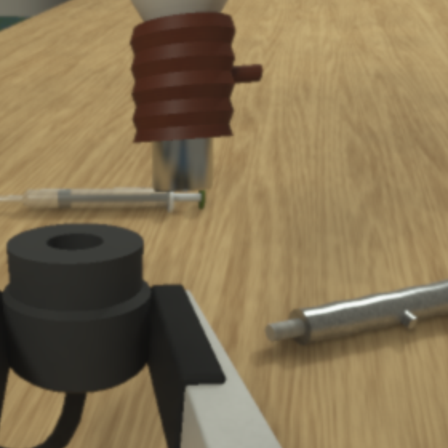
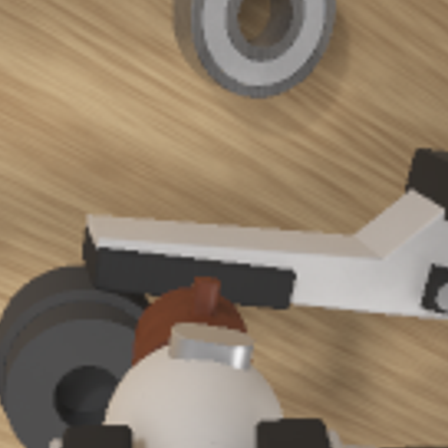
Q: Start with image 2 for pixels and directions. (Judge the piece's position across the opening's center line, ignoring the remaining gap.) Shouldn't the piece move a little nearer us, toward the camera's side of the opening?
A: No

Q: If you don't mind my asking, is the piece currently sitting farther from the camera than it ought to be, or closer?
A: closer

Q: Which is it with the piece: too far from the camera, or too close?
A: Too close to the camera, 10.6 mm.

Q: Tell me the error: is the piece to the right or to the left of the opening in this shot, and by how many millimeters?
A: To the right, 16.6 millimeters

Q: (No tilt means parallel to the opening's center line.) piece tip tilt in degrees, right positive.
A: 8

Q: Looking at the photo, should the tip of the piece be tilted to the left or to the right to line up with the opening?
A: To the left.
